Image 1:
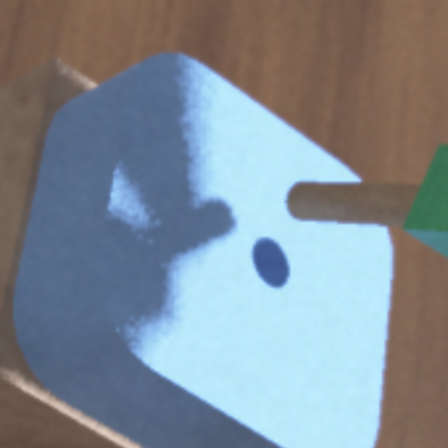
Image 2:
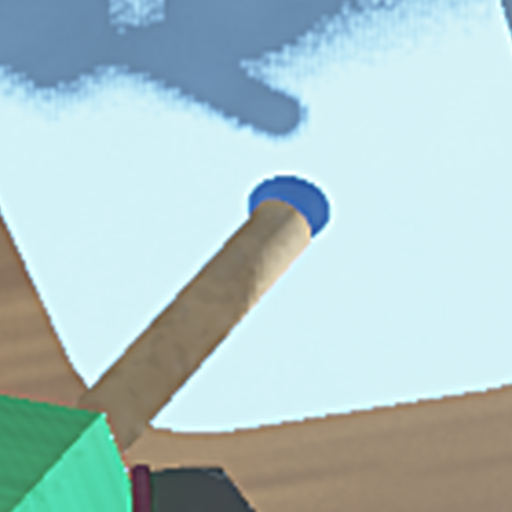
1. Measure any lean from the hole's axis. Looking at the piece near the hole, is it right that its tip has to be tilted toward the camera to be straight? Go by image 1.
Yes
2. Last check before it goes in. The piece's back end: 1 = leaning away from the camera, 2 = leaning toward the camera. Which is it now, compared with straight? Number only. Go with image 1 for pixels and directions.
2
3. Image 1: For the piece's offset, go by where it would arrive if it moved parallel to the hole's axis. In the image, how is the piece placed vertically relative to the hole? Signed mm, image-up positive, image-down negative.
+5.6 mm
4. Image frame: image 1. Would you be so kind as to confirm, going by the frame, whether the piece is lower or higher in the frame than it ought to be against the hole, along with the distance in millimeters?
Higher, 5.6 mm
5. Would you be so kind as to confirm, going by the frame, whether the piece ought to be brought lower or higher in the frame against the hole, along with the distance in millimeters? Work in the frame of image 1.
Lower, 5.6 mm
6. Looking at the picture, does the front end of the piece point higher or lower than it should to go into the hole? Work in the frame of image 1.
higher
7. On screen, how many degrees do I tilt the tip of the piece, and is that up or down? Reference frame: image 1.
14.9°, down
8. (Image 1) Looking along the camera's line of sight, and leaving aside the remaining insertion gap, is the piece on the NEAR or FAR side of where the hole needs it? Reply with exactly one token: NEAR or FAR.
NEAR
